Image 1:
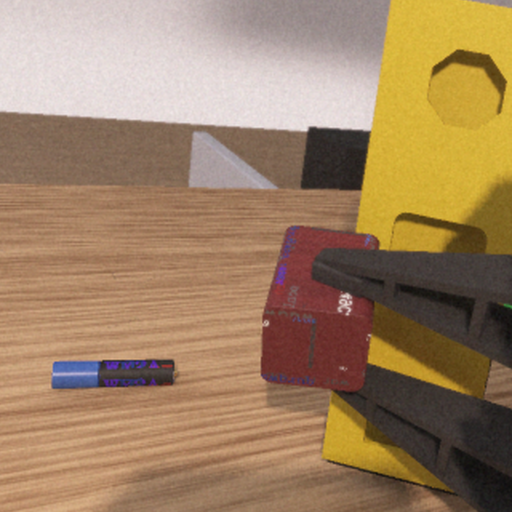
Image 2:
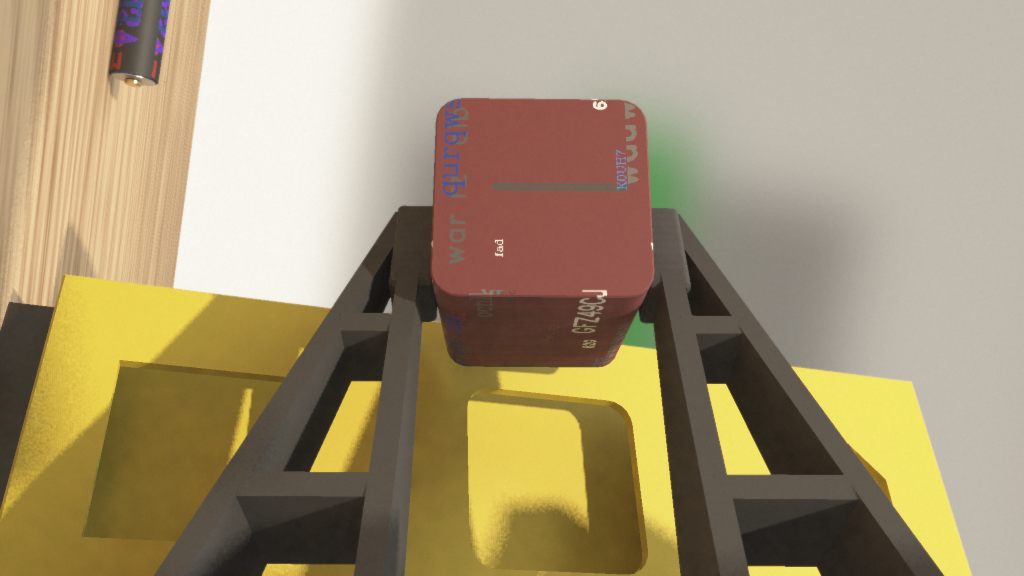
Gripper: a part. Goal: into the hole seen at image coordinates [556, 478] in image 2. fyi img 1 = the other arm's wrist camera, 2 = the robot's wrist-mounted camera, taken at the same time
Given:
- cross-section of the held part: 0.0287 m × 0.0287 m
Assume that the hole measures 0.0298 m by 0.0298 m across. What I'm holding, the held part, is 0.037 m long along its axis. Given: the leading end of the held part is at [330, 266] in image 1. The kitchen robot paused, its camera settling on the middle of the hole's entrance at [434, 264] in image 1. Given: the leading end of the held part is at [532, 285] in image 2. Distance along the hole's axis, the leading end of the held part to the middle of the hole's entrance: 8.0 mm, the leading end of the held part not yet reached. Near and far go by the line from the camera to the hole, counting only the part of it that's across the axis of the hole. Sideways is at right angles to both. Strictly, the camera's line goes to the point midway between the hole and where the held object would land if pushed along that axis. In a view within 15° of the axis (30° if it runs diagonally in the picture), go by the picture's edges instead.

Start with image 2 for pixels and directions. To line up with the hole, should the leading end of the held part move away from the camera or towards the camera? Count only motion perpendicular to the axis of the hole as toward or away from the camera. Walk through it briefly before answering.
Image 2: leading end at [532, 285], hole at [556, 478]
Image 1: leading end at [330, 266], hole at [434, 264]
Let g be the gap along the axis, d the offset away from image 2's camera, and s the offset to the right in image 2
s ≈ -23.3 mm
In image 2 it looks 18.9 mm out along the axis: 0.49 g + 0.86 d + 0.14 s = 18.9
In image 1 it looks -27.9 mm across the axis (right is positive): -0.94 d + 0.34 s = -27.9
Solving: g = 7.9 mm, d = 21.3 mm
Final answer: Towards

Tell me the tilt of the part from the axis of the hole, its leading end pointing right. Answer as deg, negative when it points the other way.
6

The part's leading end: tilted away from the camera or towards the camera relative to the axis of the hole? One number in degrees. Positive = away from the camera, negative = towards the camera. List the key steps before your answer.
Leading end at [532, 285]
30 mm back along its center line: [539, 215]
If it were straight, that would be at [602, 179]
The difference has a component of 56.4 px towards the camera
At about 5.16 px/mm, that's 56.4 / 5.16 = 10.9 mm
Its rear end leans asin(10.9 / 30) = 21° that way, so its leading end points away from the camera
Final answer: 21

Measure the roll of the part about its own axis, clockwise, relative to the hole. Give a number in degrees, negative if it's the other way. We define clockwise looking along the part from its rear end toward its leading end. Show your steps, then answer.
Across its leading end, its midline runs from [448, 285] to [615, 286]
Matched to the hole, that would run from [448, 285] to [615, 285]
So it's rolled about 0°
Final answer: 0

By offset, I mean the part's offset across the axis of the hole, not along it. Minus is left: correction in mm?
23.3 mm

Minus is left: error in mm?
-23.3 mm
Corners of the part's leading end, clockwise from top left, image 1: [285, 223], [381, 235], [371, 306], [281, 296]
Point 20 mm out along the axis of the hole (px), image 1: [422, 285]
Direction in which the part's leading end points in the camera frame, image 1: [-0.01, -0.56, 0.83]
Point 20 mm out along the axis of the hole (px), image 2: [606, 431]
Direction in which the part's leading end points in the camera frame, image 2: [-0.01, 0.33, 0.95]
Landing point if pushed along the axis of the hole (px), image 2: [517, 308]
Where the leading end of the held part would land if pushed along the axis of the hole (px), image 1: [337, 259]
